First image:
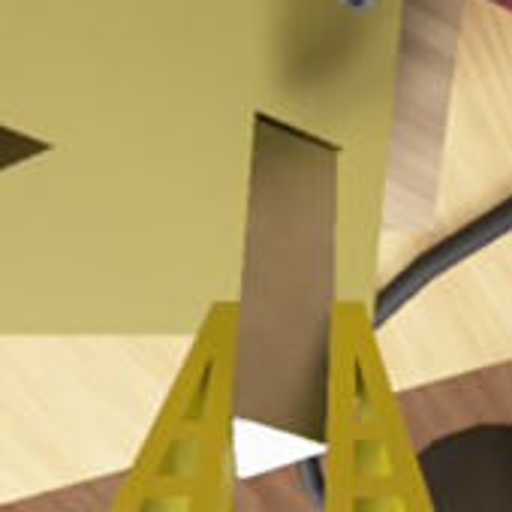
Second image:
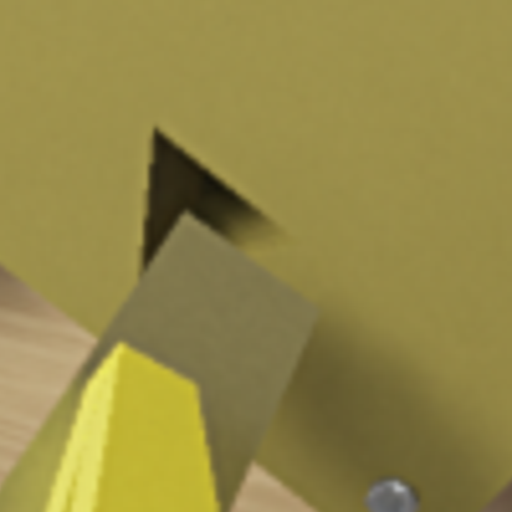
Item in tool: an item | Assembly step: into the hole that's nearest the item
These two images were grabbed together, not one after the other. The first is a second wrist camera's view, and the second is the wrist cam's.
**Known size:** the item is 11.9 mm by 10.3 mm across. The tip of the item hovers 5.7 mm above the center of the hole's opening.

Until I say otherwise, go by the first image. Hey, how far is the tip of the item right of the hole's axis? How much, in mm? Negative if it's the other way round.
-0.1
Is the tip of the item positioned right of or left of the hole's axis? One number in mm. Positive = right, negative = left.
-0.1
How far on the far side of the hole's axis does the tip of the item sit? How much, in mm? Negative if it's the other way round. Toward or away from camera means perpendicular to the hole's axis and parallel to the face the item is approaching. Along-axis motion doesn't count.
-4.7
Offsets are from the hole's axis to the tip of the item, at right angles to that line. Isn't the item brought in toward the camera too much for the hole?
Yes
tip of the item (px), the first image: (283, 152)
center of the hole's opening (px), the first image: (284, 148)
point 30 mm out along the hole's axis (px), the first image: (285, 323)
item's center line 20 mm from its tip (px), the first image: (277, 269)
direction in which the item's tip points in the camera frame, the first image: [0.00, -0.75, 0.66]
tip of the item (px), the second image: (228, 292)
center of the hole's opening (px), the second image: (196, 221)
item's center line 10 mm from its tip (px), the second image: (193, 354)
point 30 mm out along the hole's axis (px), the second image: (62, 424)
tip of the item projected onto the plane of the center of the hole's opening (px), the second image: (247, 258)
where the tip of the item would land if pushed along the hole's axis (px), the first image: (283, 122)
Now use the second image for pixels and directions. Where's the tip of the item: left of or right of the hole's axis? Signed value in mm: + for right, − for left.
3.9
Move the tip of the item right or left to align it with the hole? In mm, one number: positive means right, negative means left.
-3.9
